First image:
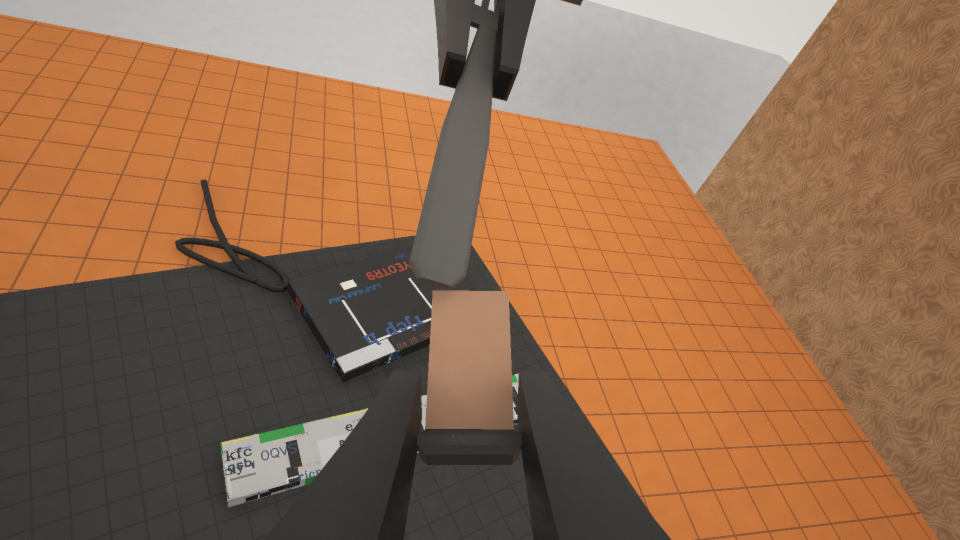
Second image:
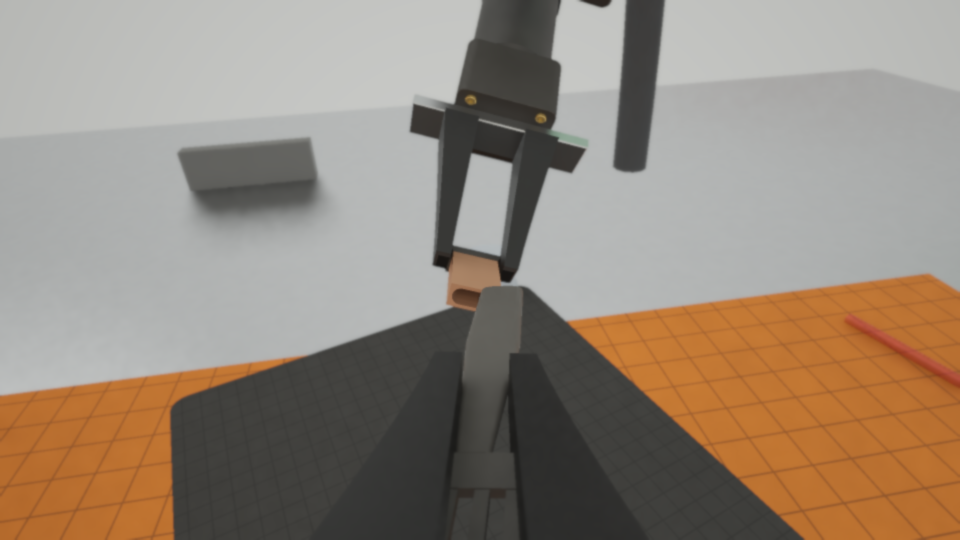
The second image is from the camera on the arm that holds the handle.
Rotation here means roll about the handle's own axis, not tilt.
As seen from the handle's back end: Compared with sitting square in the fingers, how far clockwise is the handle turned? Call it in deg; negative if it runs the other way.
-4
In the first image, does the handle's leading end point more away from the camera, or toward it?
toward
